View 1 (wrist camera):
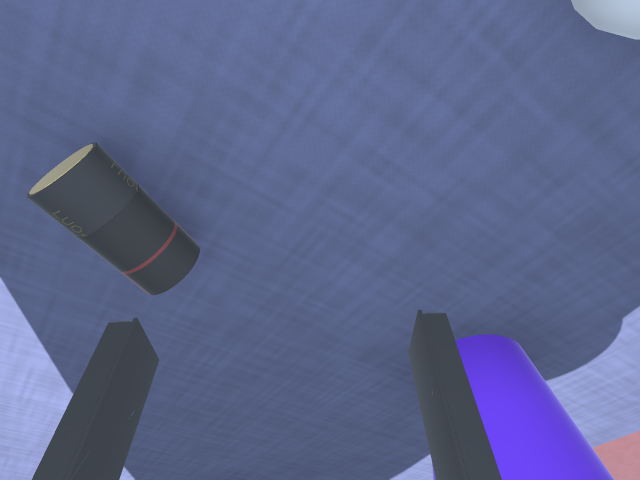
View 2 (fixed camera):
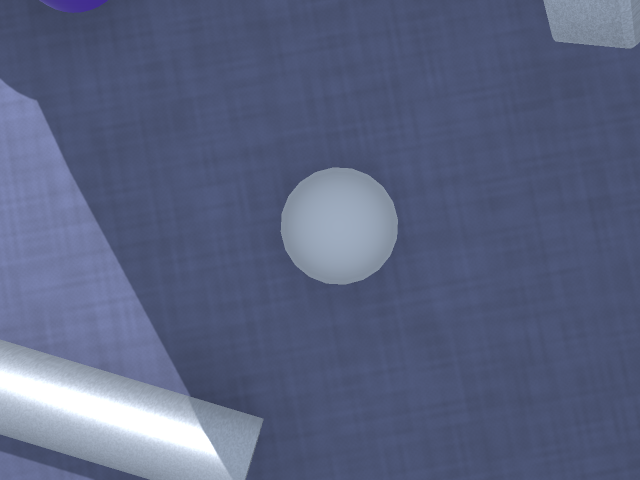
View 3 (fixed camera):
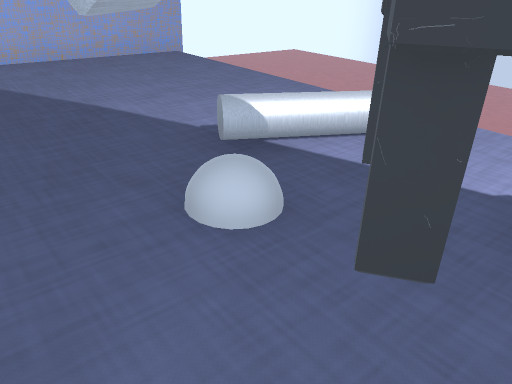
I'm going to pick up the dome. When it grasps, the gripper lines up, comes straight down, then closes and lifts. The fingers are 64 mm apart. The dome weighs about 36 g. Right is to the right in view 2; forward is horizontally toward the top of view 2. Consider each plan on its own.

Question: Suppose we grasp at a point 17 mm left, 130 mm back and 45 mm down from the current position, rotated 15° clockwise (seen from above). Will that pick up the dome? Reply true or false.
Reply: false

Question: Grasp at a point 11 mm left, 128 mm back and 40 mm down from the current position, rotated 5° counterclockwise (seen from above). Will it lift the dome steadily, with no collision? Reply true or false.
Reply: false
